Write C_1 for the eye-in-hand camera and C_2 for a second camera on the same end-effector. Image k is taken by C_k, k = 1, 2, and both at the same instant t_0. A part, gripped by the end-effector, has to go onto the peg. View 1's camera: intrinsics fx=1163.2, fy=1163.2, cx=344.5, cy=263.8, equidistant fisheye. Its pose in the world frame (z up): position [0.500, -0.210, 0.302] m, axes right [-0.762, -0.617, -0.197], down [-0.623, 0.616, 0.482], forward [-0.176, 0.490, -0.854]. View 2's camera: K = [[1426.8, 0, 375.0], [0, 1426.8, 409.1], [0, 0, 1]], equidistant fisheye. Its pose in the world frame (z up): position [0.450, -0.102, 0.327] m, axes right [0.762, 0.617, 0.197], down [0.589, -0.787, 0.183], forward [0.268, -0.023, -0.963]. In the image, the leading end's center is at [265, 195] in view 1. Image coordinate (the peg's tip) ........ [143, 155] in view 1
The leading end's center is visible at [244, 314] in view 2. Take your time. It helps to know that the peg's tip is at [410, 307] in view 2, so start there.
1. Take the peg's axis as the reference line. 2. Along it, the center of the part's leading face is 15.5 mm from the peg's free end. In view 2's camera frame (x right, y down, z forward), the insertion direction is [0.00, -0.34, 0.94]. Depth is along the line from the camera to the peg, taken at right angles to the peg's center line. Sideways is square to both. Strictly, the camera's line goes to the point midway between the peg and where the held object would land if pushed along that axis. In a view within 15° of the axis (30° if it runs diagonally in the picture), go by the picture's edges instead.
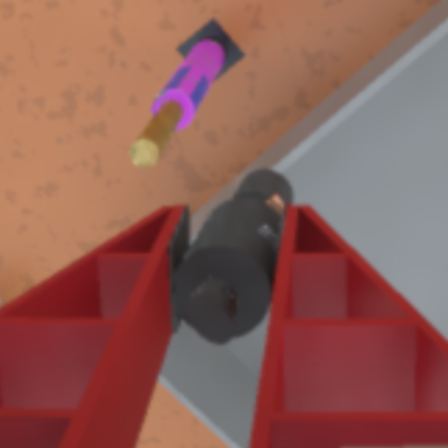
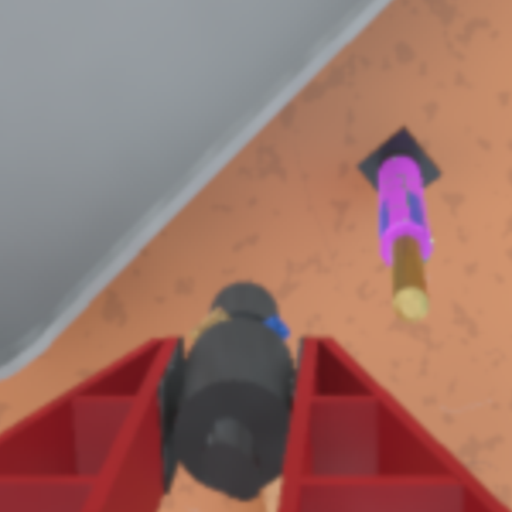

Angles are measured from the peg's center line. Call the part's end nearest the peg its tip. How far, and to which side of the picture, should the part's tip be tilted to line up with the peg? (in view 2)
4° to the right
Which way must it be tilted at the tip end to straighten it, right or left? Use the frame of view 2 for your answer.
right
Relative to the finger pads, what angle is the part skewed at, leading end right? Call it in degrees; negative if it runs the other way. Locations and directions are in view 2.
-4
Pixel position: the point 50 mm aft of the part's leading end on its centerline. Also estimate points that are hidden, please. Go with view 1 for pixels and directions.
[219, 297]
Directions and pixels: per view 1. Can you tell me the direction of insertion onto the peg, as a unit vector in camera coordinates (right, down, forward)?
[0.00, -0.34, 0.94]
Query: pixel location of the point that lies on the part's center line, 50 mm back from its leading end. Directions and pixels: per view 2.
[234, 443]
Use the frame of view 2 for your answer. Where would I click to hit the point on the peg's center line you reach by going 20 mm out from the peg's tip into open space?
[414, 346]
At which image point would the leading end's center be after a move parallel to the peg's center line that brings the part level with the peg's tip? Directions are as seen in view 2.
[253, 286]
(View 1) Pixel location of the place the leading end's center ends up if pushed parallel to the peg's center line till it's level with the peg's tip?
[270, 172]
